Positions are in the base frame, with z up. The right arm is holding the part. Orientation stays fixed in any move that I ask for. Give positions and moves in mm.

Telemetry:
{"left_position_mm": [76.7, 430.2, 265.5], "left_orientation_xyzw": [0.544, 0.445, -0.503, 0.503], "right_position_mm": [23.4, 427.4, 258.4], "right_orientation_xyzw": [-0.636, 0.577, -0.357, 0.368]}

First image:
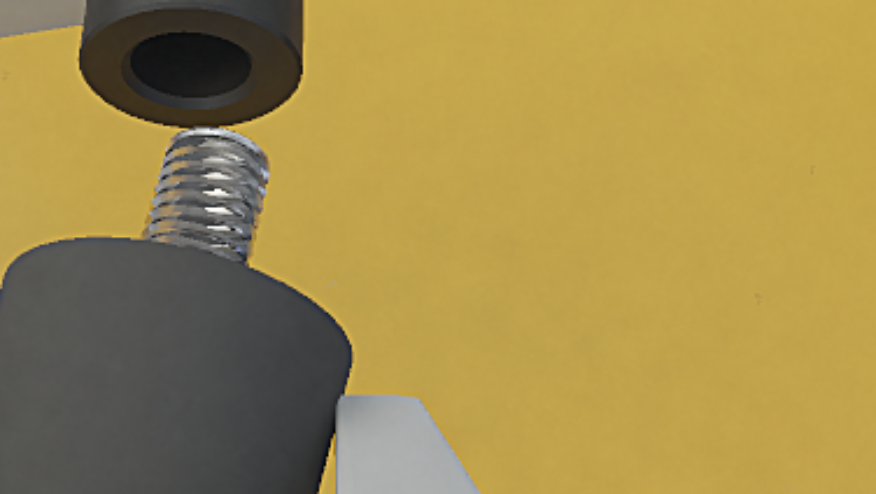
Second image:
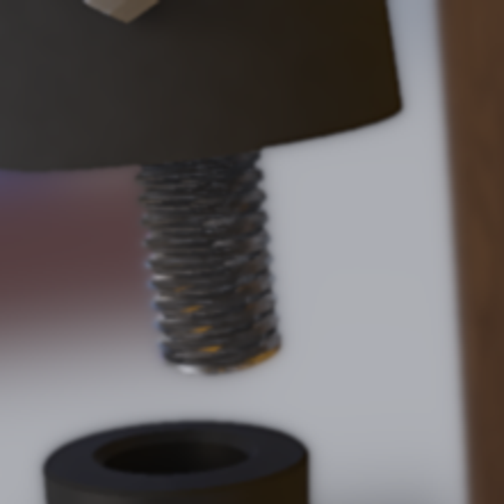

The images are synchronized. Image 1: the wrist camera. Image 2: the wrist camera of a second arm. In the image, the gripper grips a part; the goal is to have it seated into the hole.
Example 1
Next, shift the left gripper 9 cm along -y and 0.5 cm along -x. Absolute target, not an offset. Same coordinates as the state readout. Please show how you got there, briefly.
Now at [76.7, 430.2, 265.5]
Move by [-5.0, -90.0, 0.0]
x: 76.7 - 5.0 = 71.7
y: 430.2 - 90.0 = 340.2
z: 265.5 + 0.0 = 265.5
Final answer: [71.7, 340.2, 265.5]
